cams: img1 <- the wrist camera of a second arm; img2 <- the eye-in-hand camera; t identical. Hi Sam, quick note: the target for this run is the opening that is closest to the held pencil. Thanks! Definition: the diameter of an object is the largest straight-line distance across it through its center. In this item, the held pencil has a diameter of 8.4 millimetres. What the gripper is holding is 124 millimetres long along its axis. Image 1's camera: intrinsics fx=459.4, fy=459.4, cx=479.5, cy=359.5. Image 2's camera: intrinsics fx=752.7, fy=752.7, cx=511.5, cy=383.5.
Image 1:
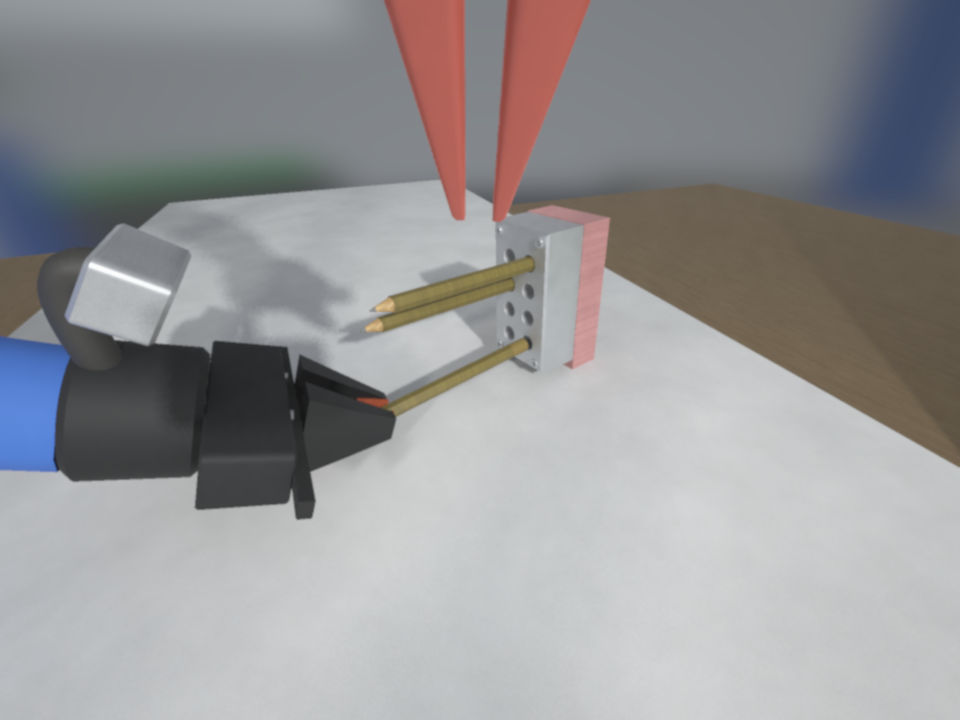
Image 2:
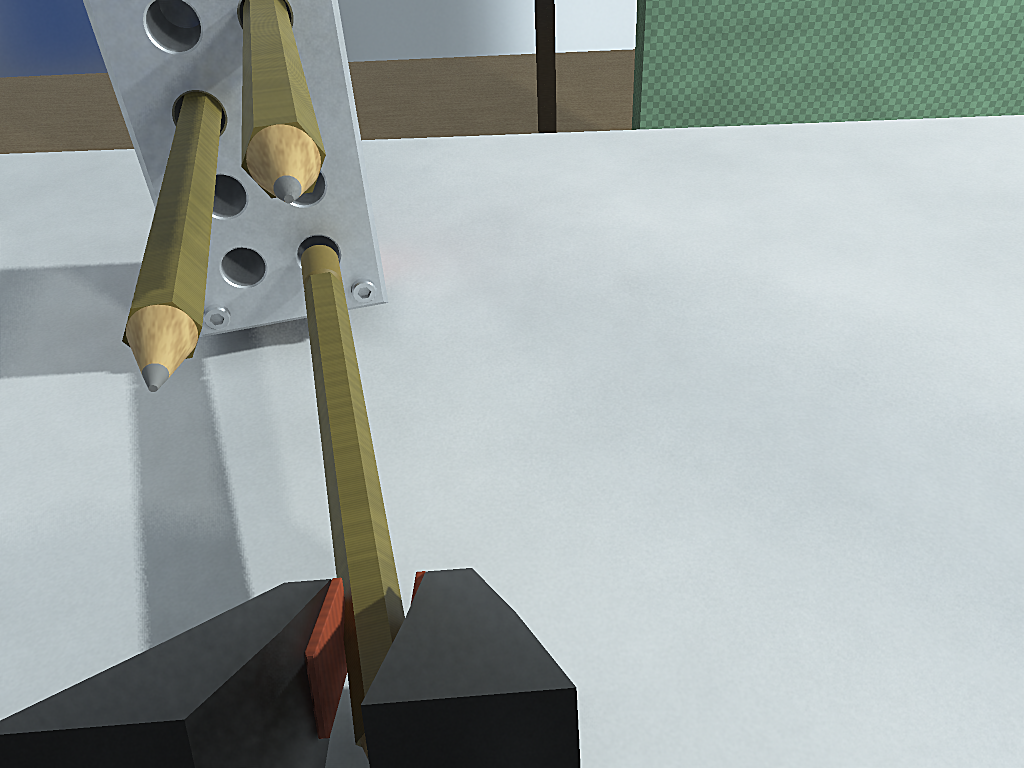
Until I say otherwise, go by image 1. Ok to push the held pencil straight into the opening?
No. Swing the held pencil's back end 4° up in the image and 4° closer to the camera, pivoting on its leading end. Then push it straight in.
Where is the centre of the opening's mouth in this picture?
(526, 342)
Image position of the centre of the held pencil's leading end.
(524, 343)
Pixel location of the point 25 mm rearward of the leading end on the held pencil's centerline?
(493, 359)
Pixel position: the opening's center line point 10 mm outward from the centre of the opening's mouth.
(514, 347)
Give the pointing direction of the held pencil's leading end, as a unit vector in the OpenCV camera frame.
[0.80, -0.40, 0.45]
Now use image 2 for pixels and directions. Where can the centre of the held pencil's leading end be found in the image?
(319, 258)
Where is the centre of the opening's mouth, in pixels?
(318, 255)
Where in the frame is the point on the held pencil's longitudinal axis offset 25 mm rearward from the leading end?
(328, 320)
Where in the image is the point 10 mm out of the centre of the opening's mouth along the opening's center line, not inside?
(322, 274)
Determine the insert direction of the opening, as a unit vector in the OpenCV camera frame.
[-0.28, -0.55, 0.79]
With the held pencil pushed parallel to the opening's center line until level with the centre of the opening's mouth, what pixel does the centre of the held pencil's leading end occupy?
(318, 256)
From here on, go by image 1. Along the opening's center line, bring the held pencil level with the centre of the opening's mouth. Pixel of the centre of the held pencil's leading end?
(526, 343)
